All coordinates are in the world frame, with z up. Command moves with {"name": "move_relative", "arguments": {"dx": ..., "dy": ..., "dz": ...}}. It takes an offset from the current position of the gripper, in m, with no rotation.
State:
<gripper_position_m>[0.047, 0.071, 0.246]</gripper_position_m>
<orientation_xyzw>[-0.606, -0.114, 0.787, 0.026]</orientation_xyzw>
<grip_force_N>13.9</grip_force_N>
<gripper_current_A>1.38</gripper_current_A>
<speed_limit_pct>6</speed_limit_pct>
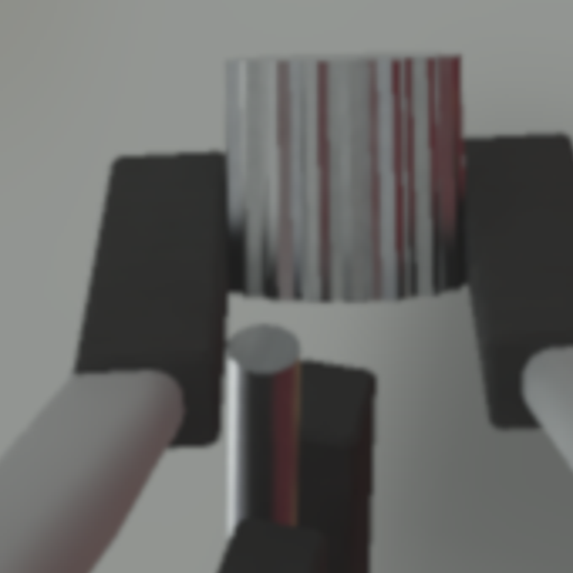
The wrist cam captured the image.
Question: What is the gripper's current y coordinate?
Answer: 0.071
